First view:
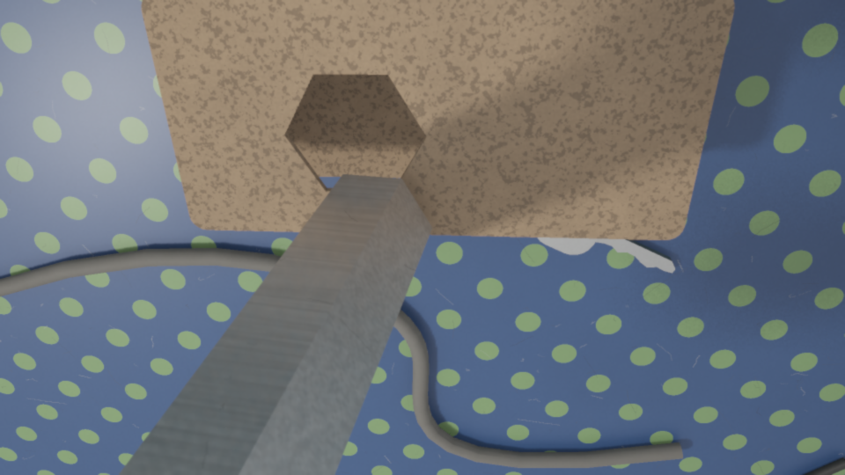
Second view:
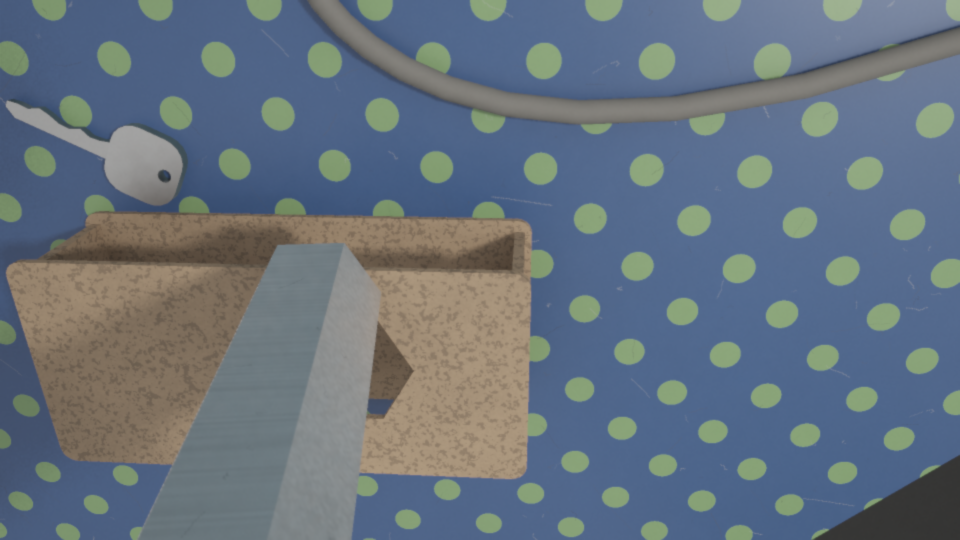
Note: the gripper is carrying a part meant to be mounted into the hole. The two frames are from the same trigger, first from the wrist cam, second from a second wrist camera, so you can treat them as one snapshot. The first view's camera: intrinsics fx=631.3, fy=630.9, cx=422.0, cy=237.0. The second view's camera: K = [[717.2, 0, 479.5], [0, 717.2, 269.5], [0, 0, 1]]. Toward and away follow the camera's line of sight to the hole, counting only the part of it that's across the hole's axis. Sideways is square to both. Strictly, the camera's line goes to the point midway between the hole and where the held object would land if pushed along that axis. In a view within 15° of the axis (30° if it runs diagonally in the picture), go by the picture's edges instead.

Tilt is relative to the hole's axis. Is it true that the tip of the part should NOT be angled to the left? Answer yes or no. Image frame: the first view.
no
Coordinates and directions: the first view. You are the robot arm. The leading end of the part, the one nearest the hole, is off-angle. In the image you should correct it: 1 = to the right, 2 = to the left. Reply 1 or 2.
2
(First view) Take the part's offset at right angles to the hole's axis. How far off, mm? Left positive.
-12.3 mm
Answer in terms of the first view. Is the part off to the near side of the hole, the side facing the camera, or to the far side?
far
